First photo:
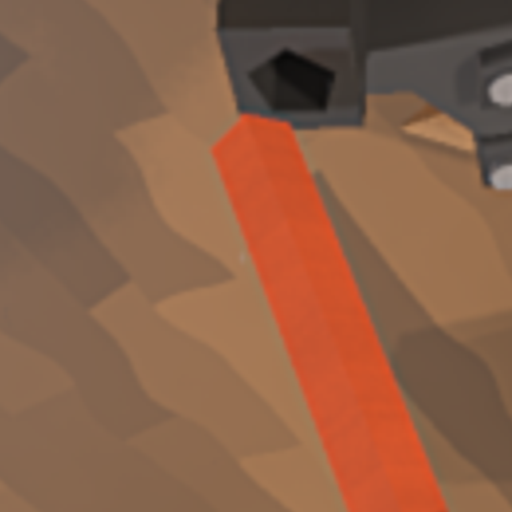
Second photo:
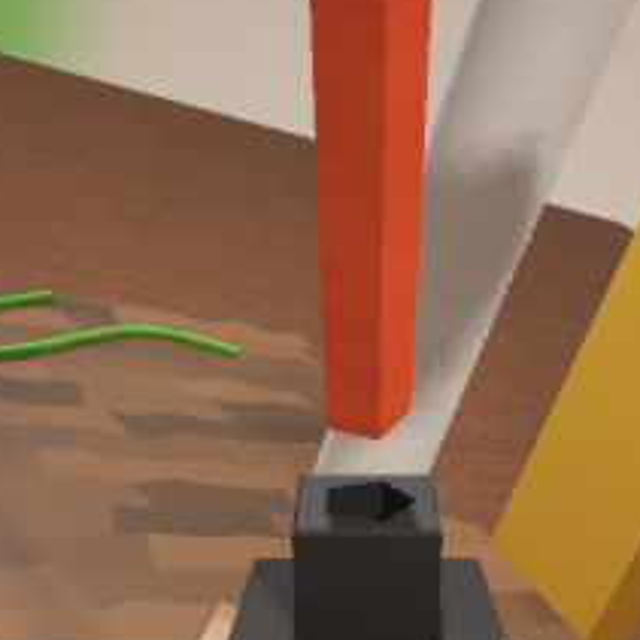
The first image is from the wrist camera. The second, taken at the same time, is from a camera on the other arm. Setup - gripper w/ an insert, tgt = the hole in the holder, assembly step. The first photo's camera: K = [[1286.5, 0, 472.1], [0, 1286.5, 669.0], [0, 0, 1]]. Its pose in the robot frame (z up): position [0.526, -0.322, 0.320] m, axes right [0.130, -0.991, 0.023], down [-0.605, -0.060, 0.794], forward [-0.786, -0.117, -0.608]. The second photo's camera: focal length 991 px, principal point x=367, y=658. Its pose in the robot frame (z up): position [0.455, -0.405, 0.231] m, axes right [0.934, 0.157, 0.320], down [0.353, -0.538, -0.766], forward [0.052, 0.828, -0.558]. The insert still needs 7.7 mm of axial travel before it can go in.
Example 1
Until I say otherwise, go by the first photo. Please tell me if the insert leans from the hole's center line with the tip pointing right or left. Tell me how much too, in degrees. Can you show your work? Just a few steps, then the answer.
Tip at x=252, y=145
30 mm back along its center line: x=345, y=380
If it were straight, that would be at x=235, y=399
The difference has a component of 107.8 px right
At about 10.49 px/mm, that's 107.8 / 10.49 = 10.3 mm
Its back end leans asin(10.3 / 30) = 20° that way, so its tip points left
Answer: left, 20°
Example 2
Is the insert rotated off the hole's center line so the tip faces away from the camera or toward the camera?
away
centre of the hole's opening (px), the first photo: x=293, y=84
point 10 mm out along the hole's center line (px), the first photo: x=289, y=161
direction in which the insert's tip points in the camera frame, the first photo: [-0.35, -0.88, 0.31]
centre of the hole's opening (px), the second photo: x=367, y=500
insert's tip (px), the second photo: x=364, y=410
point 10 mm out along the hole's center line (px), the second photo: x=367, y=401
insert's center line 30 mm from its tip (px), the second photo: x=365, y=88
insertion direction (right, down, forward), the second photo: [0.00, 0.83, 0.56]
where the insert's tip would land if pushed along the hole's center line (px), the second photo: x=364, y=483
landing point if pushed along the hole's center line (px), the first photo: x=256, y=86
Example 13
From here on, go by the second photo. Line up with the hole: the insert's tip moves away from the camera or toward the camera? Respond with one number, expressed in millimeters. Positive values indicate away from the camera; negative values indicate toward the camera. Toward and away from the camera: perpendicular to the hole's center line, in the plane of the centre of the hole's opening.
-3.9
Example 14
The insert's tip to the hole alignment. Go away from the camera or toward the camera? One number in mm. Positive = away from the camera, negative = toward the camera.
-3.9
